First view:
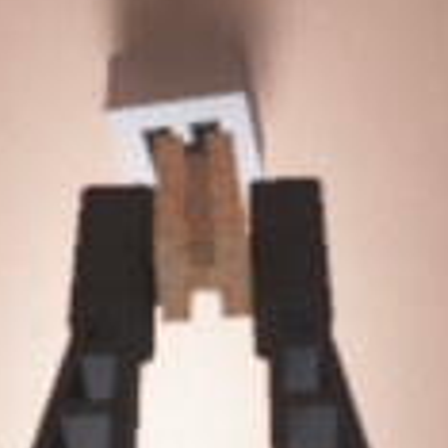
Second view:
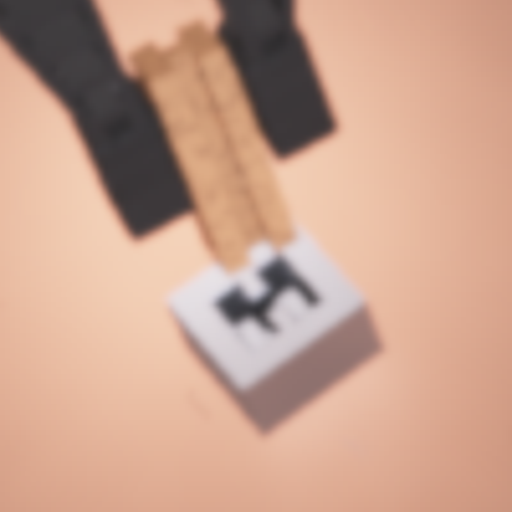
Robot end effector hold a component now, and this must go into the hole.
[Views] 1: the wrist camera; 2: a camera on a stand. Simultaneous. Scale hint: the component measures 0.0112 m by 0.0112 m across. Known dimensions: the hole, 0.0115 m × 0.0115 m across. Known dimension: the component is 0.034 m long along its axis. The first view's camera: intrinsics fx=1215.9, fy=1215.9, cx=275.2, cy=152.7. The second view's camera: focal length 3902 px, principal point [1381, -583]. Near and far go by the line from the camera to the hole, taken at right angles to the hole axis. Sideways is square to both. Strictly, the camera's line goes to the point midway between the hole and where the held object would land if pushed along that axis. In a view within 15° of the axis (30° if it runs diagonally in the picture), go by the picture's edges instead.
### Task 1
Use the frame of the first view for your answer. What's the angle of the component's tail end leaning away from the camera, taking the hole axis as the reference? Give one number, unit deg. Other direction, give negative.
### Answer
-23
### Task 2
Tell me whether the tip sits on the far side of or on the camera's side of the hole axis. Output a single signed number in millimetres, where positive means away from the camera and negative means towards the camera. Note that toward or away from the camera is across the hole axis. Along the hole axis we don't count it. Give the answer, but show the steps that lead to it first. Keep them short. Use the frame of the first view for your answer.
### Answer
The first view: tip at [197, 168], hole at [187, 152]
The second view: tip at [252, 242], hole at [265, 299]
Let g be the gap along the axis, d the offset away from the first view's camera, and s the offset to the right in the first view
s ≈ 1.5 mm
In the first view it looks 2.3 mm out along the axis: 0.71 g + 0.7 d = 2.3
In the second view it looks 8.3 mm out along the axis: 0.59 g - 0.81 d + 0.04 s = 8.3
Solving: g = 7.7 mm, d = -4.5 mm
Answer: -4.5
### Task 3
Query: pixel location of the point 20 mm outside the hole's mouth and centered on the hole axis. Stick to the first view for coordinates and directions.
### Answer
[185, 252]
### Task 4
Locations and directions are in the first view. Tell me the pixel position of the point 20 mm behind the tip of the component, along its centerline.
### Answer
[201, 229]
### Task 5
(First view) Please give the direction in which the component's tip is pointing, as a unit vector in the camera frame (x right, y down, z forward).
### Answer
[-0.08, -0.39, 0.92]
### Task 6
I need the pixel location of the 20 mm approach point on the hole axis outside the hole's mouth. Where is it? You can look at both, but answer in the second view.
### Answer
[234, 222]
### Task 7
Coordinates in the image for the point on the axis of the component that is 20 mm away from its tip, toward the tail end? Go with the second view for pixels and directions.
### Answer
[207, 130]
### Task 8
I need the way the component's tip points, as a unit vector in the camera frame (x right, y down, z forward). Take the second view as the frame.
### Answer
[0.20, 0.89, 0.41]
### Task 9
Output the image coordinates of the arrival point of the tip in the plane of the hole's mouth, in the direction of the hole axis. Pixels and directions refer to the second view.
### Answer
[264, 272]
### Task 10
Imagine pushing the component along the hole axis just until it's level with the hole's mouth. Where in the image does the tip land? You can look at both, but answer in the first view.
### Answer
[197, 131]
